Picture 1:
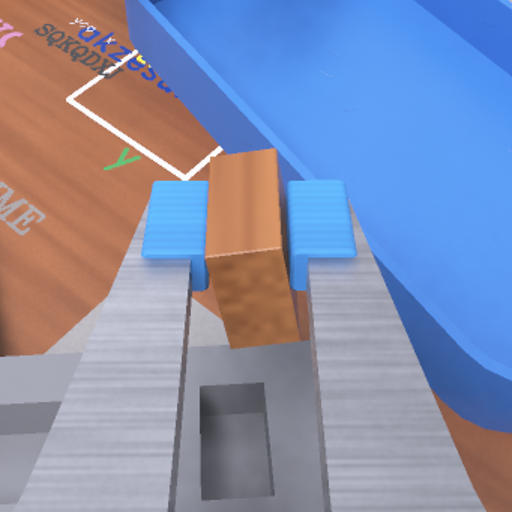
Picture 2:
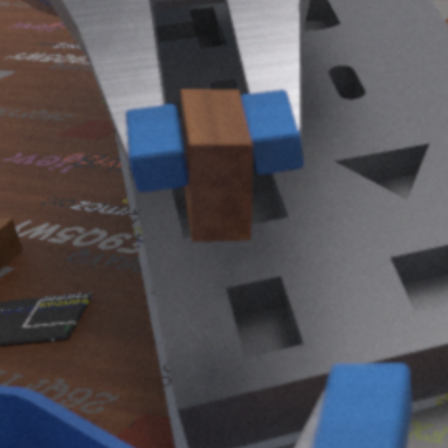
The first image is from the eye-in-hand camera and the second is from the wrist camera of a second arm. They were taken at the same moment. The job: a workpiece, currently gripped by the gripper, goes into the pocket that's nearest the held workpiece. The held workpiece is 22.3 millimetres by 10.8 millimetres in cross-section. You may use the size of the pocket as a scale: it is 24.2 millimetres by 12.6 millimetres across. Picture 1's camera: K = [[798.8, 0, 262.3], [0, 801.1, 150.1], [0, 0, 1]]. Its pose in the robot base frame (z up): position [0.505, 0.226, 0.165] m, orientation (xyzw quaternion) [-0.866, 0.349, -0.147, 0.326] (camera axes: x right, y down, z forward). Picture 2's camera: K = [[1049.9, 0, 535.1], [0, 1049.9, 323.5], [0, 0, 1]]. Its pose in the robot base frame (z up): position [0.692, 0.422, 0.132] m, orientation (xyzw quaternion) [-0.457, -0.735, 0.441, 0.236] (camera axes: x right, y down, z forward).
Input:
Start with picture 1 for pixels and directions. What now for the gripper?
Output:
Swing the workpiece's tail end 9 degrees right and 4 degrees away from the camera, pivoting on its leading end. Twist it 4 degrees counterclockwise, as seen from its tail end. Shift the workpiece 5 mm left and 4 mm toward the camera. Then guide it straight in.
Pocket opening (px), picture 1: (234, 437)
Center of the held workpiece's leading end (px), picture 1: (264, 290)
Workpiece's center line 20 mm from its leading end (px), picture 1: (243, 200)
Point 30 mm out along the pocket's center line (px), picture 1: (232, 321)
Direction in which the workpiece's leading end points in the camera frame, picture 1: [0.16, 0.78, 0.61]
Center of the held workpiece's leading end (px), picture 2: (216, 210)
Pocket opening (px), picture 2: (263, 315)
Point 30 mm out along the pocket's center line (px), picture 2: (242, 205)
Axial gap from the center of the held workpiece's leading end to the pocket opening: 33 mm
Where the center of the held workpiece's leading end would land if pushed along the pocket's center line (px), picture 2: (242, 332)
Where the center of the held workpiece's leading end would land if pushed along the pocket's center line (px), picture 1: (262, 418)
